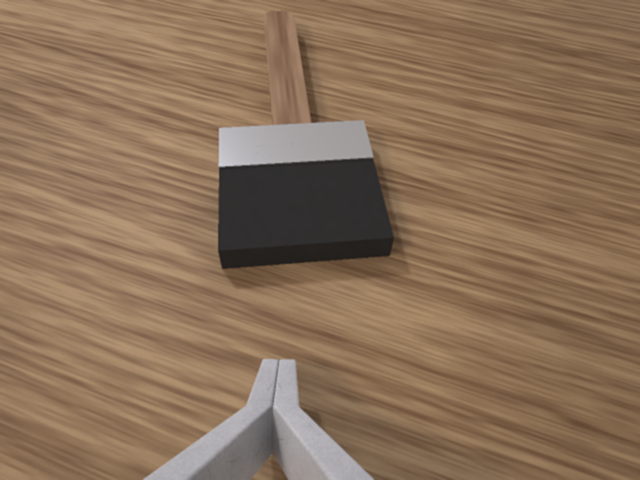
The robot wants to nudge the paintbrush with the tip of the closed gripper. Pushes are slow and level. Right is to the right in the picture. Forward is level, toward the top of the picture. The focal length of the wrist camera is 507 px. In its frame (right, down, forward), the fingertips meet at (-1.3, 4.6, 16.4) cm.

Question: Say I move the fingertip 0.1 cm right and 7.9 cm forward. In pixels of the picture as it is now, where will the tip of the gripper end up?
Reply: (291, 202)

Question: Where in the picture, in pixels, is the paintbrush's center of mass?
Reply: (293, 143)

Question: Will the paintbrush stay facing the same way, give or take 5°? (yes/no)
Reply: yes
